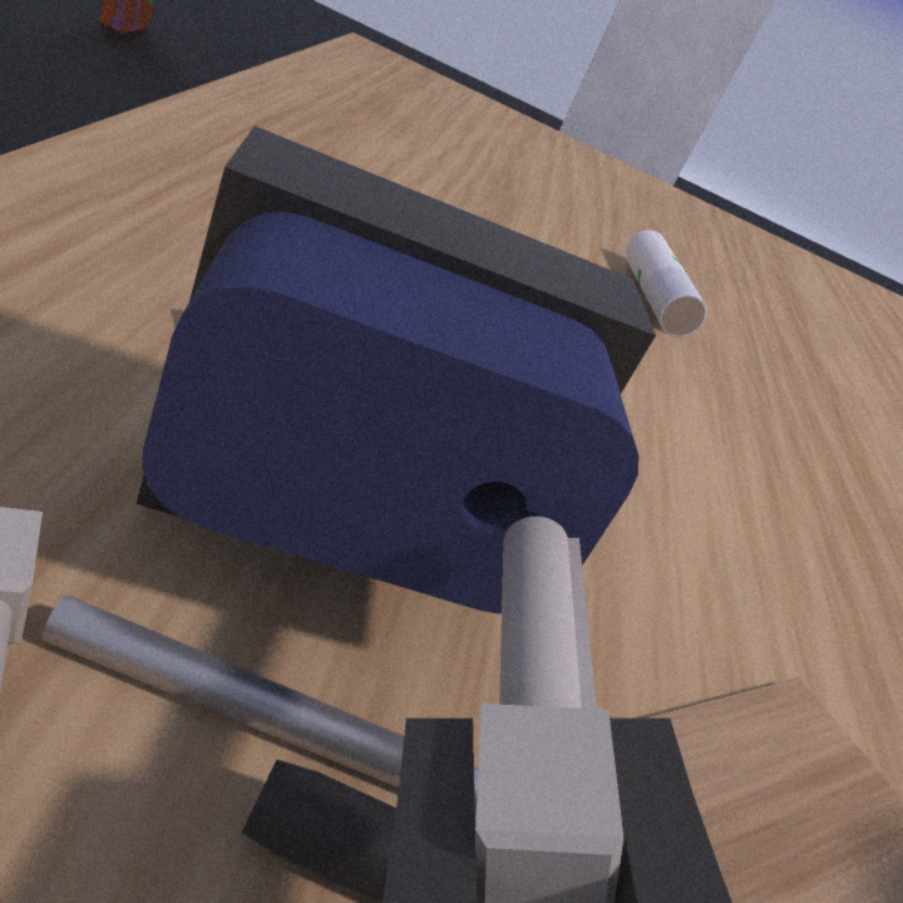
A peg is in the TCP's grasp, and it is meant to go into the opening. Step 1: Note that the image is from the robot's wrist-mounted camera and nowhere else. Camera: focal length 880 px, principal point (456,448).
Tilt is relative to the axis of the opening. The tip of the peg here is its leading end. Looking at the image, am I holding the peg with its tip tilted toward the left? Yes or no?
No

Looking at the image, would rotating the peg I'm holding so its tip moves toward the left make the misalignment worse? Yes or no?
No

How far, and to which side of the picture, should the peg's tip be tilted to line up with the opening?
3.0° to the left

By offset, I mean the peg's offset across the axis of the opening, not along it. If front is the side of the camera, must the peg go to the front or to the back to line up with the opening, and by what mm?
To the front, 2.7 mm.

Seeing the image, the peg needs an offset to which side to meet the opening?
The left

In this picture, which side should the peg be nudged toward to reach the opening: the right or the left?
It should be nudged toward the left.

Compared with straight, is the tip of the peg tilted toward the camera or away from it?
The tip is tilted 5.2° away from the camera.

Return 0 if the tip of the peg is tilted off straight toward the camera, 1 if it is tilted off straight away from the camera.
1

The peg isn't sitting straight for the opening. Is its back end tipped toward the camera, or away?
Toward

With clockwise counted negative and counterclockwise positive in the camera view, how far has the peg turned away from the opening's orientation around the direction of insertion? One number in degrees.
+22.4°

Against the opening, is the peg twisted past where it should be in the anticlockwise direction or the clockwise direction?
anticlockwise

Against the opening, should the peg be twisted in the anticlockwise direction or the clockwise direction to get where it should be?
clockwise
